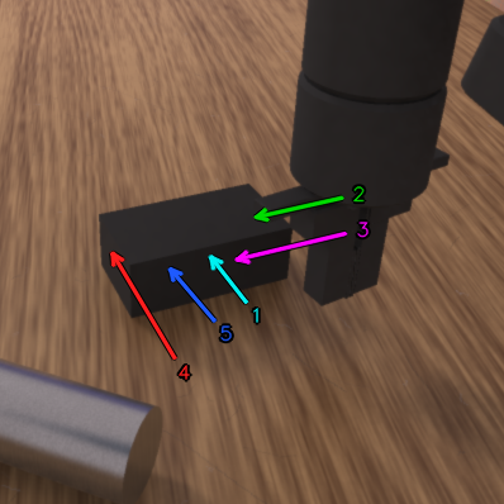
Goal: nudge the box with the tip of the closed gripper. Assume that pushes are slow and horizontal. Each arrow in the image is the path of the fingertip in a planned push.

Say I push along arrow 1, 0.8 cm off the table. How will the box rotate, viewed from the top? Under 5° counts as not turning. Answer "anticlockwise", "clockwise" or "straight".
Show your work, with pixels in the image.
The push goes from (246, 302) to (211, 257).
In the image, it goes mostly up.
The center of mass is at (193, 246). Projected to the push's height, it's at (193, 258).
The push's line passes right of the center of mass.
Pushing up, right of the center of mass, turns it counterclockwise.
Answer: anticlockwise
